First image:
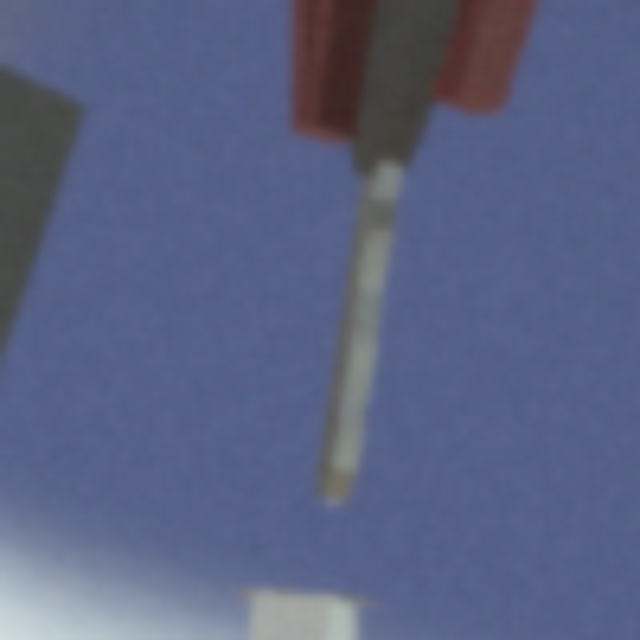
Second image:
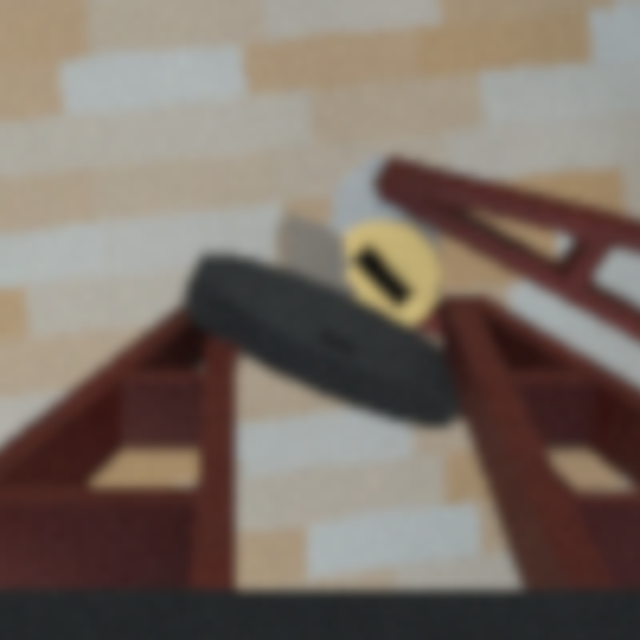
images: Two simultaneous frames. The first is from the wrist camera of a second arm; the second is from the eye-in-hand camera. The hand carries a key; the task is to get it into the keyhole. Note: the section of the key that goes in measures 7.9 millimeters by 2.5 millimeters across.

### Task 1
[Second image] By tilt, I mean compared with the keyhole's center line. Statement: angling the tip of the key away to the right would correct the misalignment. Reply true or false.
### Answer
true

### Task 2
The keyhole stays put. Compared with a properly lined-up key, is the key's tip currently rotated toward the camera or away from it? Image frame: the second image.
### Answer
The tip is rotated 3.2° away from the camera.

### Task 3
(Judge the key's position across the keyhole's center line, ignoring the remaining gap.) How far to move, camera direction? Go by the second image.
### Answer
7.5 mm away from the camera.

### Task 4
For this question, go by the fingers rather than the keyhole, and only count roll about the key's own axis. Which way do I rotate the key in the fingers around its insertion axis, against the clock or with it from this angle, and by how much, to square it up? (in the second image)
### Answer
Against the clock, 23.1°

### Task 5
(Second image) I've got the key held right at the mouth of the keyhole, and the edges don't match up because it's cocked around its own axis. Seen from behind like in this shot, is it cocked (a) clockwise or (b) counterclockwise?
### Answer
b

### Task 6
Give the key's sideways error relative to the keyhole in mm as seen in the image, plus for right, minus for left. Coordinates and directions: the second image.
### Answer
-9.1 mm

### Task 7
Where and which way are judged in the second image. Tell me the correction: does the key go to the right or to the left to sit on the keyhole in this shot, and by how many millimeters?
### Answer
To the right, 9.1 millimeters
